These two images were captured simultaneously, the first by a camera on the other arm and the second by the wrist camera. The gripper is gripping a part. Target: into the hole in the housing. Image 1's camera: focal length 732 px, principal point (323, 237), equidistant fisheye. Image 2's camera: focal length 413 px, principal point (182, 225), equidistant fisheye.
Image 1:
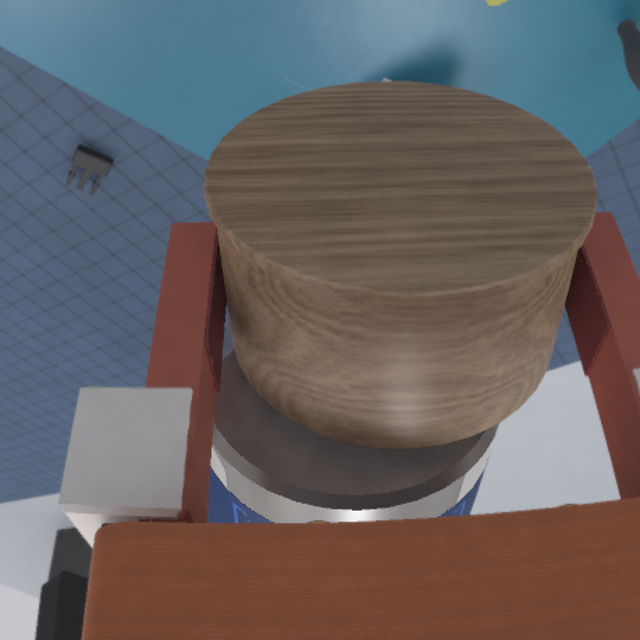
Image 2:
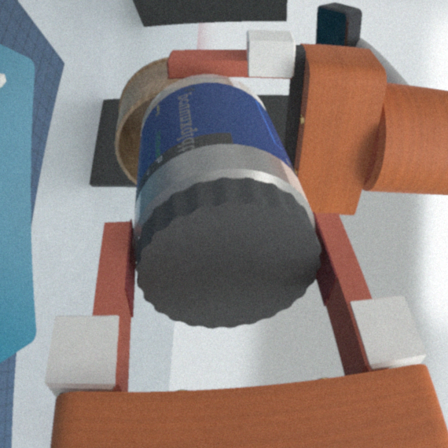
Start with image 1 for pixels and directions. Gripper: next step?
Swing the part's tail end 3 degrees right, pivoting on its leading end. Move the part 8.8 mm right and 14.0 mm away from the camera. Then push it straight in.
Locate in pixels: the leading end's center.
(350, 373)
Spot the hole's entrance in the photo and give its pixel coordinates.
(393, 320)
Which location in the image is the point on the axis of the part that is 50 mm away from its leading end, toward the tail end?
(339, 503)
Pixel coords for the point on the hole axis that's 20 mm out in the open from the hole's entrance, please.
(389, 380)
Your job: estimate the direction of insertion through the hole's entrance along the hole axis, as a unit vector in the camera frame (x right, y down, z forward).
[-0.02, -0.80, -0.60]
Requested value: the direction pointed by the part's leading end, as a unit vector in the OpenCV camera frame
[0.03, -0.81, -0.59]
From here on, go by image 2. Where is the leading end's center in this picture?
(205, 132)
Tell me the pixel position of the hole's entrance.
(181, 147)
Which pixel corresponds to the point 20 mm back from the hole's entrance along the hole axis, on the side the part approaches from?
(182, 170)
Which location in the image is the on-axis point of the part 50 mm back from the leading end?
(216, 190)
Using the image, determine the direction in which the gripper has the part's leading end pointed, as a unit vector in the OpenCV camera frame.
[-0.04, -0.66, 0.75]
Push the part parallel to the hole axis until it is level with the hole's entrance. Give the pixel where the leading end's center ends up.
(205, 129)
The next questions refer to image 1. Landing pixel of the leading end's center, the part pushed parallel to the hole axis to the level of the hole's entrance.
(350, 365)
